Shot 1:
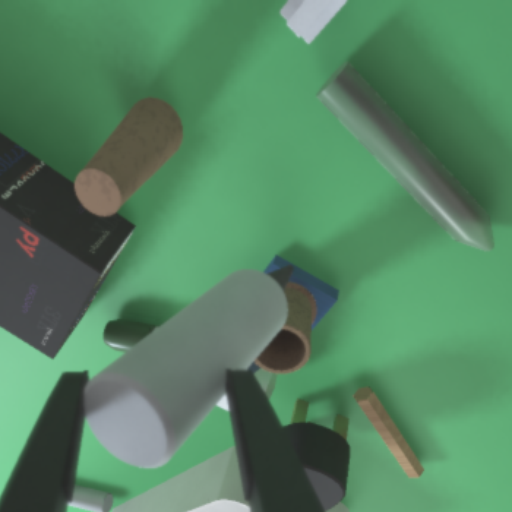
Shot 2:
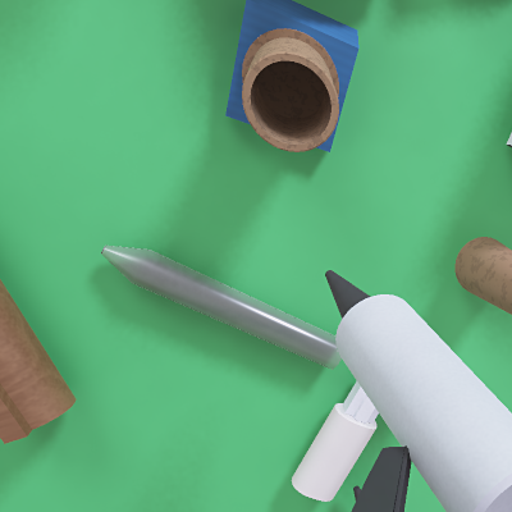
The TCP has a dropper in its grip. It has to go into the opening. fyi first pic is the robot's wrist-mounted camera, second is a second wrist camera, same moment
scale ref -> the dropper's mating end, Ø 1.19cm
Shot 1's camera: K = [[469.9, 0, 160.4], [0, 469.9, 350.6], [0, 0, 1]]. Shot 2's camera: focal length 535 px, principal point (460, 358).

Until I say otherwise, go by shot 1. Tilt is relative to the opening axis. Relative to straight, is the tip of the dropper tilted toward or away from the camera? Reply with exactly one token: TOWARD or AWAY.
AWAY

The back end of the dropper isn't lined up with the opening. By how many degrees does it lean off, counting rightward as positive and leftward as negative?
-17°

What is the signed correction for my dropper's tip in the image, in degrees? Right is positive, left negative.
-17°

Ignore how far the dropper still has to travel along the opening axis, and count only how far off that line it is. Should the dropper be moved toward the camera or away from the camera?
away from the camera

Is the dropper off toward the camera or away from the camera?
toward the camera
